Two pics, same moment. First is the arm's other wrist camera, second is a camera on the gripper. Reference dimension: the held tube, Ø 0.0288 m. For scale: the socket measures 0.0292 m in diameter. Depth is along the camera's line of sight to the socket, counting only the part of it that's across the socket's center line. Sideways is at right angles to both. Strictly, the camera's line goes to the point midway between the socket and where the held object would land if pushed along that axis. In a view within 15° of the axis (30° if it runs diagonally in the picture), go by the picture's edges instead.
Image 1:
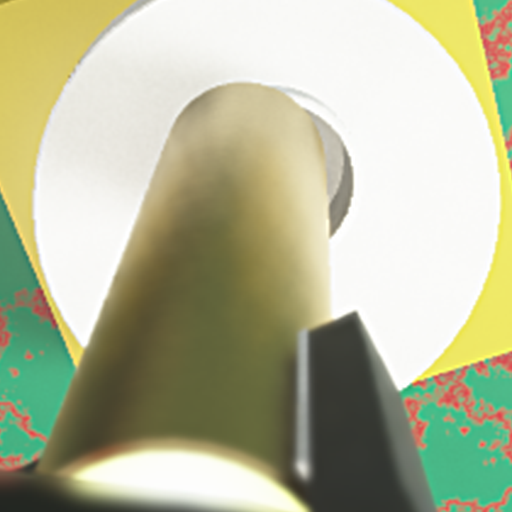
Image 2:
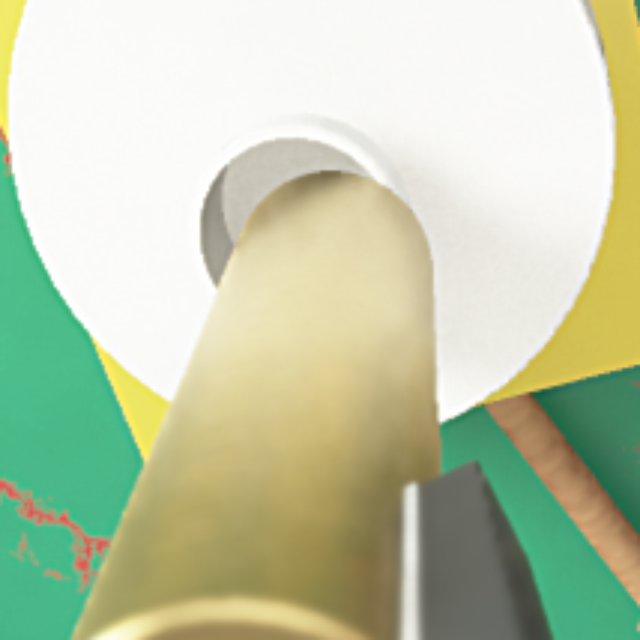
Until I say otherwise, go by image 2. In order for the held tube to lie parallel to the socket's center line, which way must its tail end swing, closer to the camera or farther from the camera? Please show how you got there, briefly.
Tip at [334, 273]
50 mm back along its center line: [313, 388]
If it were straight, that would be at [277, 406]
The difference has a component of 31.5 px closer to the camera
At about 7.96 px/mm, that's 31.5 / 7.96 = 4.0 mm
Its tail end leans asin(4.0 / 50) = 5° that way, so its tip points farther from the camera
=> farther
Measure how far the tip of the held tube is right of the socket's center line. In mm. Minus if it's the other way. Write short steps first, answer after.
Tip at [334, 273], socket at [297, 241]
Gap along the axis ≈ 1.5 mm
Pushed straight in, it lands at [335, 270]
Its miss has a component of 46.3 px right
Scale that way ≈ 7.0 px/mm
Offset = 46.3 / 7.0 = 6.6 mm
=> 6.6
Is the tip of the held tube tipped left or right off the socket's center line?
left
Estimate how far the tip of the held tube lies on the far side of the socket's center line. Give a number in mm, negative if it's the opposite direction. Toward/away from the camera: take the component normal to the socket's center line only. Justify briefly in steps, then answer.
Image 2: tip at [334, 273], socket at [297, 241]
Image 1: tip at [244, 165], socket at [274, 185]
Let g be the gap along the axis, d the offset away from image 2's camera, and s the offset to the right in image 2
s ≈ 6.6 mm
In image 2 it looks 1.4 mm out along the axis: 0.32 g + 0.95 d - 0.04 s = 1.4
In image 1 it looks -4.7 mm out along the axis: 0.24 g - 0.74 d - 0.63 s = -4.7
Solving: g = 1.5 mm, d = 1.2 mm
=> 1.2
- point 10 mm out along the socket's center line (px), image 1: [278, 198]
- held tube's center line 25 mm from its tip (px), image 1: [238, 207]
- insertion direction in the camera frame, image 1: [-0.08, -0.46, 0.89]
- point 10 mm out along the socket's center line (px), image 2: [287, 262]
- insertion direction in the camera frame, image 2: [0.10, -0.54, 0.84]
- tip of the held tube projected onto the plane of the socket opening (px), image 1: [244, 163]
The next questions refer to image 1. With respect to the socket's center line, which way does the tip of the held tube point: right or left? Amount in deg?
5° right
